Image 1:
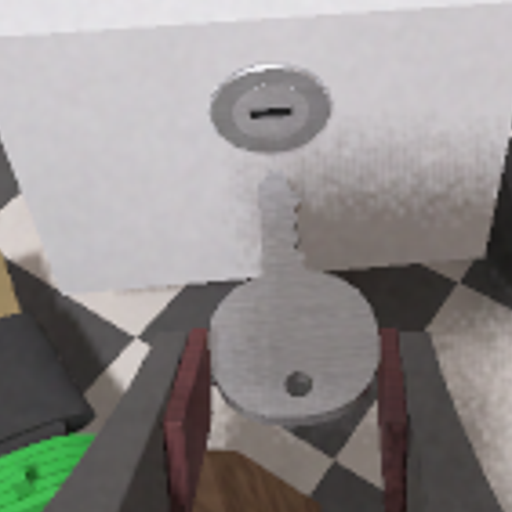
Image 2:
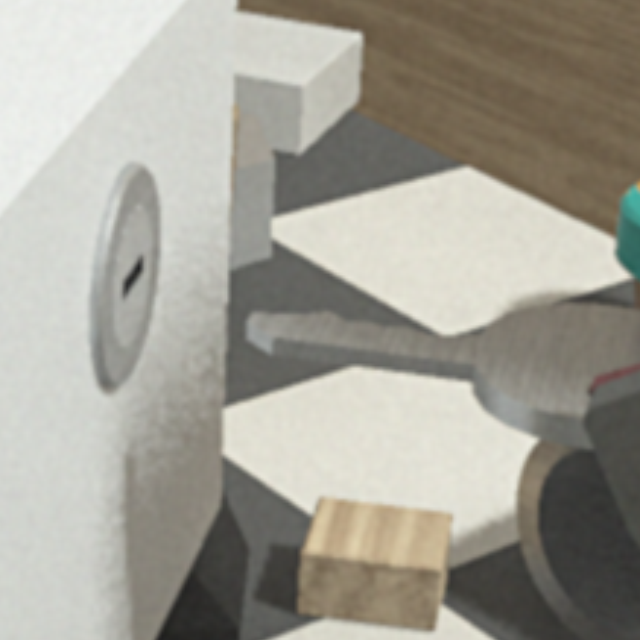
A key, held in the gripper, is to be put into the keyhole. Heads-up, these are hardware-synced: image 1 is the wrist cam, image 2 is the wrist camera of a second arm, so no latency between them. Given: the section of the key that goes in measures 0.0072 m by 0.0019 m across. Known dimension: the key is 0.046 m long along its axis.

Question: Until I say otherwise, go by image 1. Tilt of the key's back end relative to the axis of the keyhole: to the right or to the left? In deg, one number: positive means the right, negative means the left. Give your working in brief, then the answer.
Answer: Leading end at x=277, y=174
30 mm back along its center line: x=292, y=323
If it were straight, that would be at x=292, y=323
The difference has a component of 0.0 px to the left
At about 6.82 px/mm, that's 0.0 / 6.82 = 0.0 mm
Its back end leans asin(0.0 / 30) = 0° that way
Answer: 0

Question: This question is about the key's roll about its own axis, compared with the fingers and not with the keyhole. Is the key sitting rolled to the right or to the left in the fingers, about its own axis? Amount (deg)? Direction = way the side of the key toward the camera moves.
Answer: Right, 1°

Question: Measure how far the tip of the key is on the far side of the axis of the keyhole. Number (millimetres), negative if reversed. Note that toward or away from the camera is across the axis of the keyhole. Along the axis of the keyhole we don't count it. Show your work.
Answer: Image 1: leading end at x=277, y=174, keyhole at x=271, y=112
Image 2: leading end at x=249, y=325, keyhole at x=132, y=276
Let g be the gap along the axis, d the offset away from image 1's camera, and s the offset to the right in image 1
s ≈ 0.1 mm
In image 1 it looks 10.3 mm out along the axis: 0.7 g + 0.72 d = 10.3
In image 2 it looks 3.0 mm across the axis (down is positive): 0.89 d - 0.45 s = 3.0
Solving: g = 11.2 mm, d = 3.4 mm
Answer: +3.4
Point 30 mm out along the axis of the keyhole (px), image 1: x=284, y=249
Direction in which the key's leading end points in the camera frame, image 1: [-0.11, -0.76, 0.64]
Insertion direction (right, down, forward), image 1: [-0.11, -0.76, 0.64]
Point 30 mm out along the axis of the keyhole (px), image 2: x=448, y=319
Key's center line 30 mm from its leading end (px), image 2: x=566, y=369
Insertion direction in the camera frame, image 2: [-0.98, -0.15, 0.12]
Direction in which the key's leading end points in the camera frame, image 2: [-0.98, -0.15, 0.12]
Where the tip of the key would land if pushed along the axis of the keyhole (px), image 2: x=132, y=309
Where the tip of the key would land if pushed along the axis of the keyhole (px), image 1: x=272, y=126
